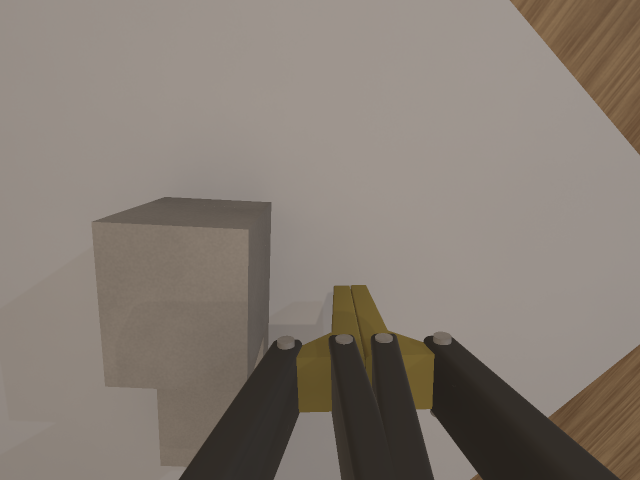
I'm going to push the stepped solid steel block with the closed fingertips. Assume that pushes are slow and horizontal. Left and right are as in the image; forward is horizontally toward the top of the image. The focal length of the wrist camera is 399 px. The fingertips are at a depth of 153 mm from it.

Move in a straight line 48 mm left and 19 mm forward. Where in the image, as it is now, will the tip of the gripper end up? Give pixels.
(221, 256)

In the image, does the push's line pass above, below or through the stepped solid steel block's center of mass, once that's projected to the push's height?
Above it

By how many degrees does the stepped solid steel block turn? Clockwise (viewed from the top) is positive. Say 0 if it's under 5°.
-28

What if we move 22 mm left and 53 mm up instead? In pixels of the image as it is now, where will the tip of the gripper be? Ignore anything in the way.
(280, 387)

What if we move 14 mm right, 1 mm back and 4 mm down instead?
(384, 303)

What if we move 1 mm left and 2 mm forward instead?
(348, 300)

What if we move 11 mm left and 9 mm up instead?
(322, 315)
